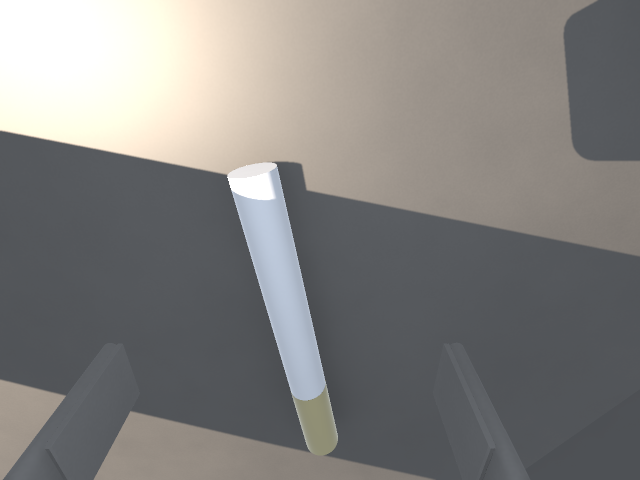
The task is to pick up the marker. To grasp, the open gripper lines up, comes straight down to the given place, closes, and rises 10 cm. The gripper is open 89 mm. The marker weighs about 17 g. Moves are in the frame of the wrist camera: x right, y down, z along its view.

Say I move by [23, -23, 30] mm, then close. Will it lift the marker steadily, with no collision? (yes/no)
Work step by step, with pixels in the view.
Open fingertips: [236, 279] and [470, 279]
Their height above the table: 7 mm
Way in: clear.
The fingers overlap it by 10 mm from their tips.
Width at the pads: 18 mm
Once gripped, the pads press on it head-on.
Weight: about 17 g
Center of mass: [295, 335], 27 mm horizontally from the middle of where it's gripped
The pads can hold that.
Answer: yes
